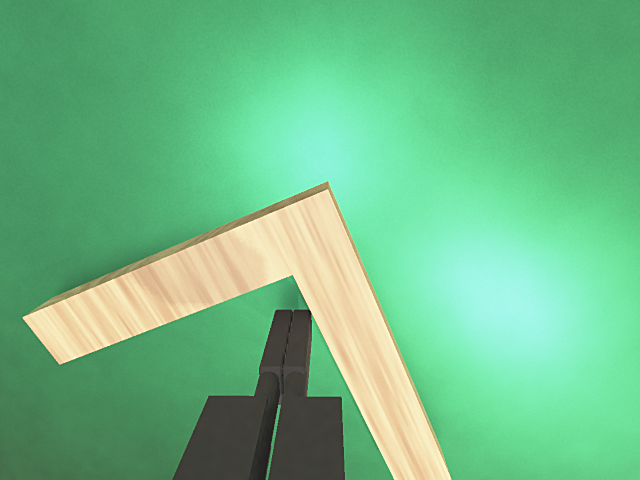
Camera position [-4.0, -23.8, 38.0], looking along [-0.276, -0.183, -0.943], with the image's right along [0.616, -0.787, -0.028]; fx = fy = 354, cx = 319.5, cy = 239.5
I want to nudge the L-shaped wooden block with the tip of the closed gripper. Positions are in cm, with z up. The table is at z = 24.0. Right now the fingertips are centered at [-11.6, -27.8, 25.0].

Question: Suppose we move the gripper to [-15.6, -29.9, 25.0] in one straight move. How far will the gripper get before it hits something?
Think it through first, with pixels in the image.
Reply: Path of the gripper's tip: [293, 325] to [277, 406]
Height above the table: 1.0 cm to 1.0 cm
Nothing is in the way.
Answer: All the way
